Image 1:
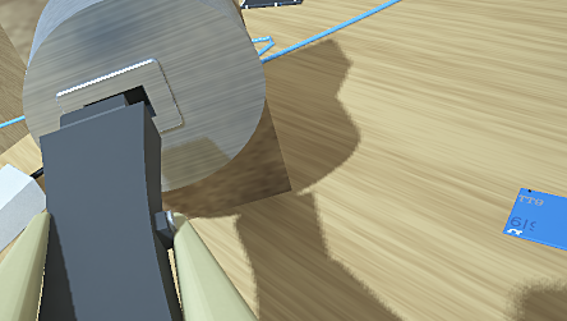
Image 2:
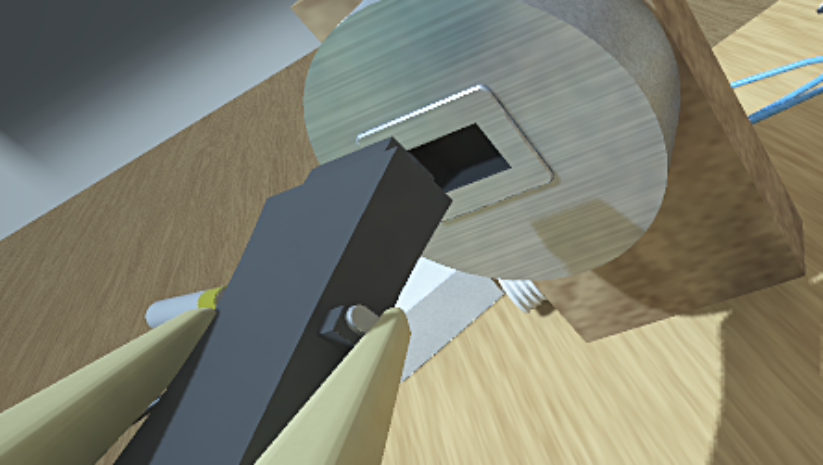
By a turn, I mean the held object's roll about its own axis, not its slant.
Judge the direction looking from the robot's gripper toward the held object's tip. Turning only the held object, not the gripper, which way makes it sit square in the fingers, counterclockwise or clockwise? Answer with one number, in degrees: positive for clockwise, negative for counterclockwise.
+22
